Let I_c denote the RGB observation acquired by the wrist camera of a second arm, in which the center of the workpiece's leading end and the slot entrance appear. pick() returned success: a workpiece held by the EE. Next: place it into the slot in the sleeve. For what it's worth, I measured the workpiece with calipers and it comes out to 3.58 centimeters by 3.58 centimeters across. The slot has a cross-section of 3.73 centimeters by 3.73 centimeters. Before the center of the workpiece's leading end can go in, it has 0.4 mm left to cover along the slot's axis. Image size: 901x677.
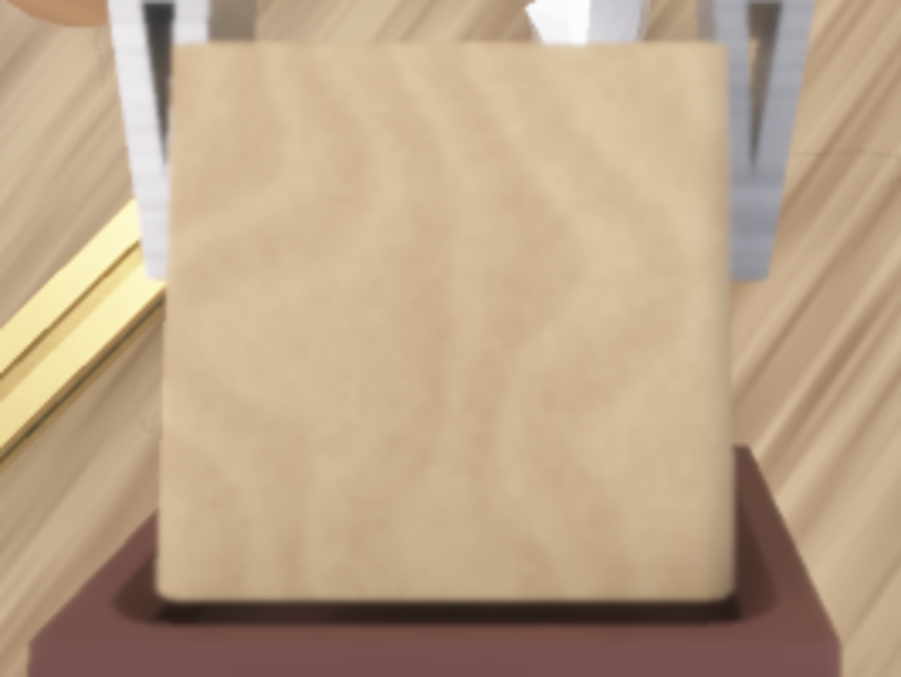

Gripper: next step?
It's lined up and straight, so guide it straight in.
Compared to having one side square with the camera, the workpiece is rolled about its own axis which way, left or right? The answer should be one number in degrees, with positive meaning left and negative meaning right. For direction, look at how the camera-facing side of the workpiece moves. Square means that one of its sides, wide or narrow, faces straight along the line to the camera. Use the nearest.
4
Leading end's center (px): [464, 516]
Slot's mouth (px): [464, 522]
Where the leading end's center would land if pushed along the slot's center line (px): [464, 522]
